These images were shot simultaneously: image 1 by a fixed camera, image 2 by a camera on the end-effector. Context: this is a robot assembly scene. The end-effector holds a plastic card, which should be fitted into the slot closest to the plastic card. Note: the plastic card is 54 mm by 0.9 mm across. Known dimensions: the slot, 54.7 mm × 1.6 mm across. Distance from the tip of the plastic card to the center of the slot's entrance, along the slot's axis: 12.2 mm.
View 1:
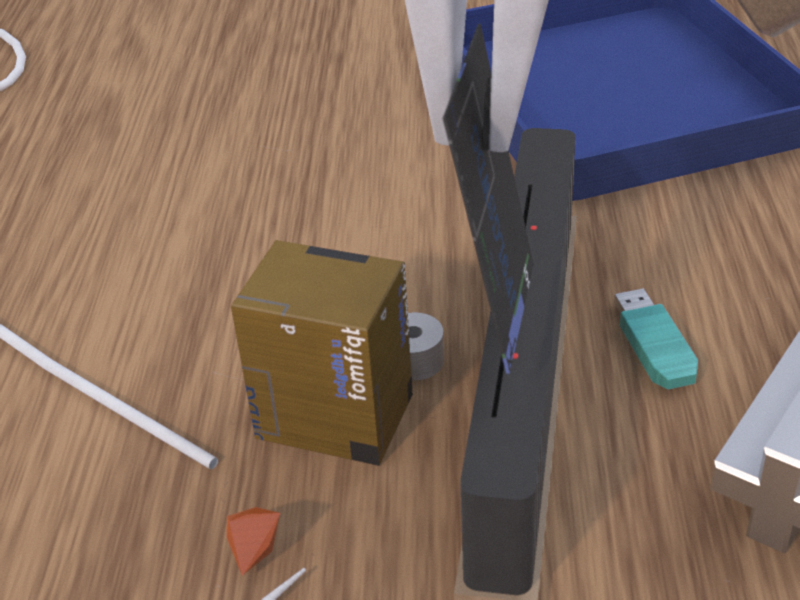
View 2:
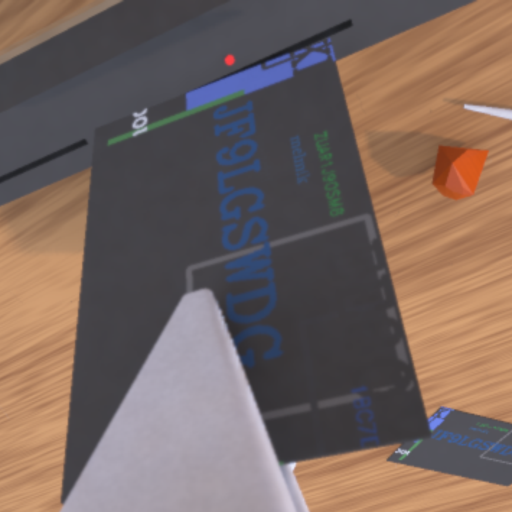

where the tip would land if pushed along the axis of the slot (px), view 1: (520, 345)
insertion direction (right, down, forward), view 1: [0.05, 0.77, 0.64]

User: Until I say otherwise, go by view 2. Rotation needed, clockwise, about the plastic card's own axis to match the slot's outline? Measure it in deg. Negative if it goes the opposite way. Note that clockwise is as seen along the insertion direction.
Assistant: -2

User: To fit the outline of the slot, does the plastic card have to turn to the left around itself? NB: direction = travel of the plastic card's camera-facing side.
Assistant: yes

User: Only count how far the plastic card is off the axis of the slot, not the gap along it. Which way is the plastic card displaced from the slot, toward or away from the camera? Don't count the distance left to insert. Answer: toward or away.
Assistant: toward

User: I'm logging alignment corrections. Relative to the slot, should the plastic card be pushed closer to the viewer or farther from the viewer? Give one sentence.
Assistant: It should be pushed farther from the viewer.
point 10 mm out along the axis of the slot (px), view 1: (503, 331)
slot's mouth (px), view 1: (503, 355)
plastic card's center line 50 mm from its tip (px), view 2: (217, 269)
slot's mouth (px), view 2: (235, 74)
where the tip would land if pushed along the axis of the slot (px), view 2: (206, 64)
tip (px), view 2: (206, 87)

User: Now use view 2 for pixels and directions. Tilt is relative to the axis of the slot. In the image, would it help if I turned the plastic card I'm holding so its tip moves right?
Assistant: Yes

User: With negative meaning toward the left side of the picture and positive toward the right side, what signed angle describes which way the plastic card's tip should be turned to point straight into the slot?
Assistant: +3°
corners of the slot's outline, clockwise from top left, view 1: (509, 301), (514, 301), (496, 415), (491, 415)
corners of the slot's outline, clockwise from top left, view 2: (133, 116), (347, 20), (349, 27), (136, 122)
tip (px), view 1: (520, 316)
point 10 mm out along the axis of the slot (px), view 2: (236, 93)

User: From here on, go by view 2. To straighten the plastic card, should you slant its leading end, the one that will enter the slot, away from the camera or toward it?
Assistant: away

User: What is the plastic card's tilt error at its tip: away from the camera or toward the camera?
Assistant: The tip is off by 11° toward the camera.

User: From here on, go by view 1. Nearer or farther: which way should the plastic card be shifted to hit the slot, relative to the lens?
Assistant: Nearer

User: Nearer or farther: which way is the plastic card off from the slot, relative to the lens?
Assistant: Farther

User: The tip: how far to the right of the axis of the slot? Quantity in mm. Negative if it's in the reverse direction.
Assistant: 5.3

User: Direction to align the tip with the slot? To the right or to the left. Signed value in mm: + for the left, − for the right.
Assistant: 5.3
